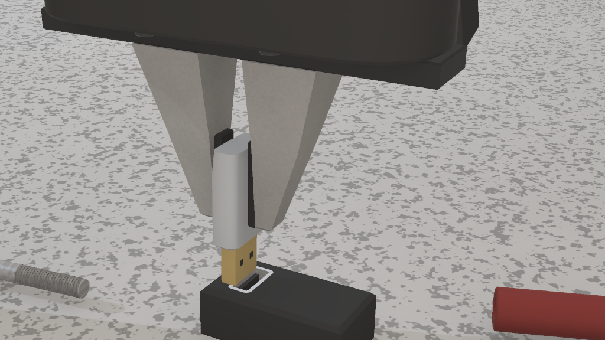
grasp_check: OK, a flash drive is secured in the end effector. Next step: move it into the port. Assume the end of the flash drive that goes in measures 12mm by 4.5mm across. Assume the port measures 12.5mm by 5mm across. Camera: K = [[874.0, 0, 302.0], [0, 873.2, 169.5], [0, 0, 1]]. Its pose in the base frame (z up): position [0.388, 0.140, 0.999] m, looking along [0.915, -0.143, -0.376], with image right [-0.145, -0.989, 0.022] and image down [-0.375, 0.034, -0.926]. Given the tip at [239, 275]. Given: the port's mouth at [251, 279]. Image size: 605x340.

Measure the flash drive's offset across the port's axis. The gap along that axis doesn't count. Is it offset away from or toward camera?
Toward

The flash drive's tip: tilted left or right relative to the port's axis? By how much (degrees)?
0 degrees

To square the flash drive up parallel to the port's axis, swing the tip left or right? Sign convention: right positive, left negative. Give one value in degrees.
0

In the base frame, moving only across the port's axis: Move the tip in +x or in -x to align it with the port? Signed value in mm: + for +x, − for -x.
2

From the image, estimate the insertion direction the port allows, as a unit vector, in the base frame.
[0.00, 0.00, -1.00]

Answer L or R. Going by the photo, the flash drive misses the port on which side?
L

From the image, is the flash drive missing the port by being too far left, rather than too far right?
Yes

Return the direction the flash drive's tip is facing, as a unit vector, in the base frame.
[-0.01, 0.01, -1.00]

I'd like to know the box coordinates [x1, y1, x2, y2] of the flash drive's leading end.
[220, 264, 256, 286]

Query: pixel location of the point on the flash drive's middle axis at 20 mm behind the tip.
[239, 209]

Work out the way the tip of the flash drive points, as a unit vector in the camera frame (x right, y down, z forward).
[-0.03, 0.93, 0.37]

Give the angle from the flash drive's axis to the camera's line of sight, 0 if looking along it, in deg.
61

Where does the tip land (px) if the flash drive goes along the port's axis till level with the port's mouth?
[239, 284]

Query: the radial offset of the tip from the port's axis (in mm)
4
